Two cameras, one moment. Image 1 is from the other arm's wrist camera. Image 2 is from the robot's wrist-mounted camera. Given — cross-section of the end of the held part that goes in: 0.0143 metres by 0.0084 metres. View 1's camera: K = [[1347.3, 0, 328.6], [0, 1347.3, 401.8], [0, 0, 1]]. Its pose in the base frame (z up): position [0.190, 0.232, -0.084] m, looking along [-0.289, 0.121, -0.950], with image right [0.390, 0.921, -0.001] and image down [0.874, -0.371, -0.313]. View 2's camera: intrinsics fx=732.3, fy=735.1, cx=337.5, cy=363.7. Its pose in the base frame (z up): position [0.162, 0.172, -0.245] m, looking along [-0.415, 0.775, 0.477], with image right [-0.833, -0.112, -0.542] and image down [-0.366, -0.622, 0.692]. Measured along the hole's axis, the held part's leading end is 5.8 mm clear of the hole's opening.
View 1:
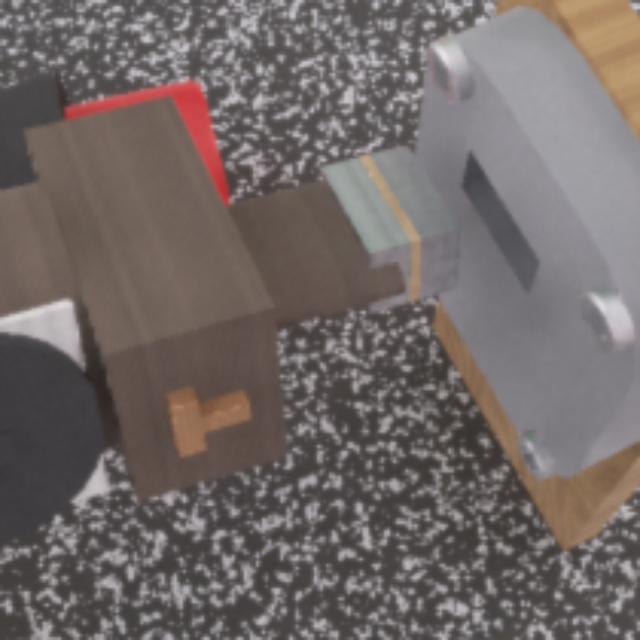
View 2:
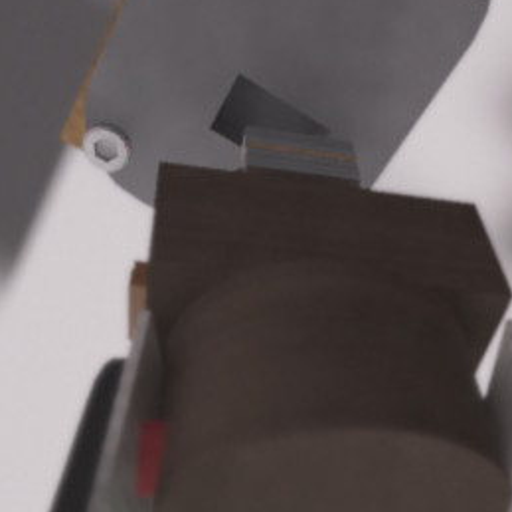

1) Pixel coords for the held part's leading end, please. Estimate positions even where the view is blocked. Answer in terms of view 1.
(433, 215)

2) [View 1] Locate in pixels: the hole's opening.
(499, 223)

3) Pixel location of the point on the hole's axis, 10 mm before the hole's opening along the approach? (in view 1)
(416, 263)

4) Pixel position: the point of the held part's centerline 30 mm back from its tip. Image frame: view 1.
(160, 290)

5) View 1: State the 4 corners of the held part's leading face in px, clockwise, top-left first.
(409, 147), (461, 226), (458, 284), (408, 204)

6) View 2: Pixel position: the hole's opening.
(270, 129)

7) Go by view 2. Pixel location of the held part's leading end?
(293, 160)

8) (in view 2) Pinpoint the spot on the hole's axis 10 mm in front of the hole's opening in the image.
(268, 155)

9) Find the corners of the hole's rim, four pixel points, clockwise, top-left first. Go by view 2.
(239, 73), (331, 130), (298, 181), (209, 128)

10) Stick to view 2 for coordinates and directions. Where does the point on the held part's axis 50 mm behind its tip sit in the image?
(330, 455)

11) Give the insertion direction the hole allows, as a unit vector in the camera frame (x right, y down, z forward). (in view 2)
[-0.05, -0.59, 0.81]

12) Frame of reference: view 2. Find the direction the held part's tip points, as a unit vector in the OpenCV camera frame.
[-0.11, -0.71, 0.70]

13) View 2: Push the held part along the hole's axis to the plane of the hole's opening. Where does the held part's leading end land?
(293, 145)

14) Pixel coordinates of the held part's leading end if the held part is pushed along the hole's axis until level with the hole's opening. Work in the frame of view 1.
(481, 192)

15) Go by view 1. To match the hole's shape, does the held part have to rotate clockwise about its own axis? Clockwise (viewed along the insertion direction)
yes

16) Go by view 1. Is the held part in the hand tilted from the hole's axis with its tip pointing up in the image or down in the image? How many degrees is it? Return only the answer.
down, 10°

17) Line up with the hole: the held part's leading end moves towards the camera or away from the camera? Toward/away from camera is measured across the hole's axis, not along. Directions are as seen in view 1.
towards

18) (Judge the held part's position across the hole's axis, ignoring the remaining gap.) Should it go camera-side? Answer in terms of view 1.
Yes.

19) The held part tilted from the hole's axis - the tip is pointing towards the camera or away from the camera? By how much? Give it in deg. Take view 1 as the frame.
away, 3°

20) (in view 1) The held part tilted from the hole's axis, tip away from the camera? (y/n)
yes

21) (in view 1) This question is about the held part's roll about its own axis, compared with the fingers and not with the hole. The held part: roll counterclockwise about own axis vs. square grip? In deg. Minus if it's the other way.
-11

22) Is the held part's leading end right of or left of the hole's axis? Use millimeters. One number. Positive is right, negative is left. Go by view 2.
3.4
